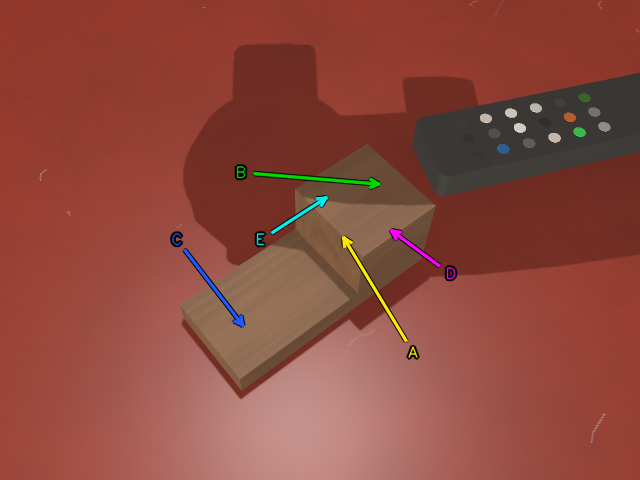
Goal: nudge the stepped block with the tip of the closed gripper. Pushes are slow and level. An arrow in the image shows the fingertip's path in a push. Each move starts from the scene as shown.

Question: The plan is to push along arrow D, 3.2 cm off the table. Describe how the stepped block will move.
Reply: It slides, and turns counterclockwise by about 15° (seen from above).

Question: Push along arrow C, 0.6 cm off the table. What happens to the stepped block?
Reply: It slides, and turns counterclockwise by about 25° (seen from above).
